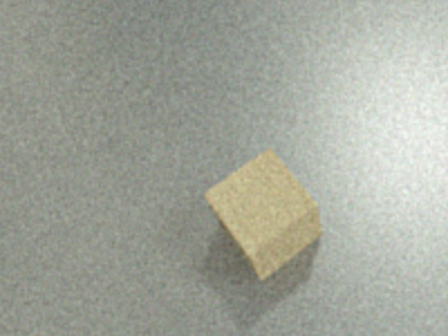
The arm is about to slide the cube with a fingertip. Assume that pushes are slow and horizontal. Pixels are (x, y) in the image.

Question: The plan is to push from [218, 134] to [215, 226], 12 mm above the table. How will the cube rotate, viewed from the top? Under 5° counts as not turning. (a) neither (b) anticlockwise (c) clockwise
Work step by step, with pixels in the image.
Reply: In the image, it goes mostly down.
The center of mass is at [265, 214]. Projected to the push's height, it's at [267, 219].
The push's line passes left of the center of mass.
Pushing down, left of the center of mass, turns it counterclockwise.
Answer: b
